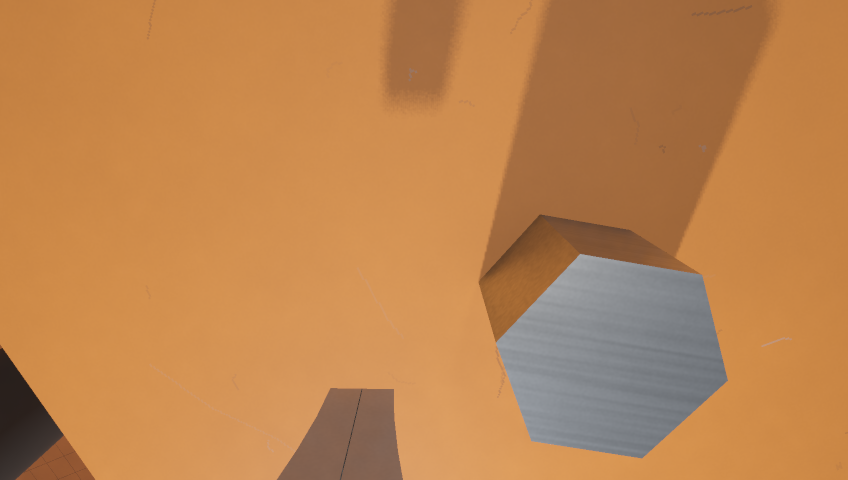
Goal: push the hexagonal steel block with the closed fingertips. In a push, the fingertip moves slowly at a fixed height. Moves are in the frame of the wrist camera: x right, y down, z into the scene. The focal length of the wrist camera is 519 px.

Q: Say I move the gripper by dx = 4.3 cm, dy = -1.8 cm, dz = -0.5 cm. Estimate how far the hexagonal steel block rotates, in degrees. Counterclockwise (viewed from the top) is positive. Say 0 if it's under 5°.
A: -25

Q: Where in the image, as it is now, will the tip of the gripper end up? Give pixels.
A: (559, 324)

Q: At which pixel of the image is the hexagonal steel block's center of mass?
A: (586, 324)

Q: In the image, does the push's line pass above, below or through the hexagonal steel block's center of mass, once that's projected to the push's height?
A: Above it

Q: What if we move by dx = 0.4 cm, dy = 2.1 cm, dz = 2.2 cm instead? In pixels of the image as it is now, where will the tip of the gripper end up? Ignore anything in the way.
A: (388, 453)

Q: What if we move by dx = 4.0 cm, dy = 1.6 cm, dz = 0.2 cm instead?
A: (538, 464)
